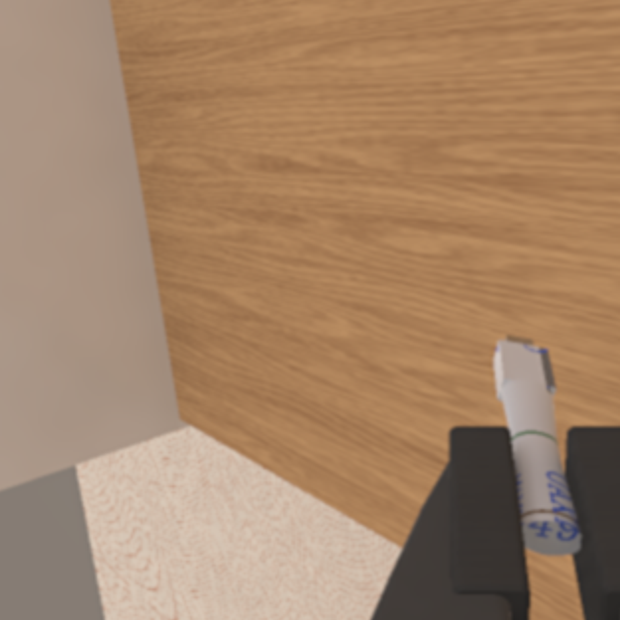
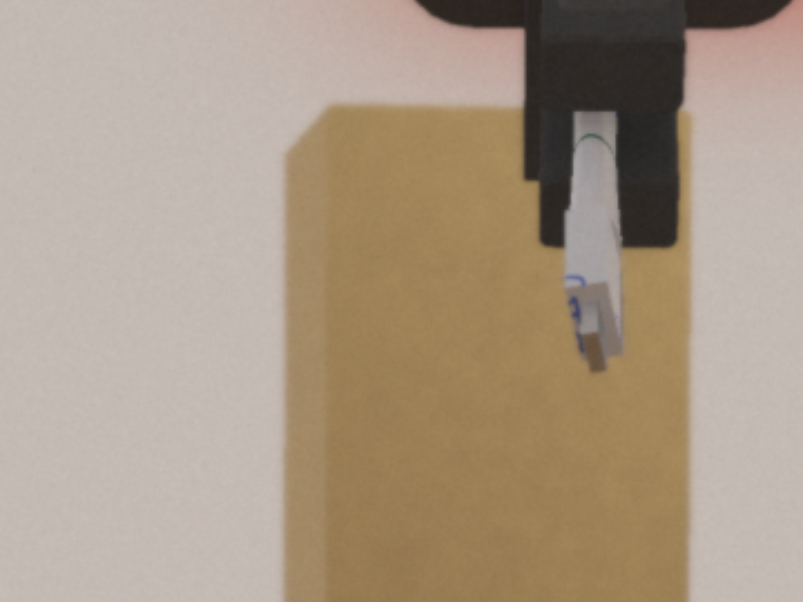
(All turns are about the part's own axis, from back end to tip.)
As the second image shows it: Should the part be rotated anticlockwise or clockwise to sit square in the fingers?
Clockwise

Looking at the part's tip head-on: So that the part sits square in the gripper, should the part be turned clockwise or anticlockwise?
Clockwise
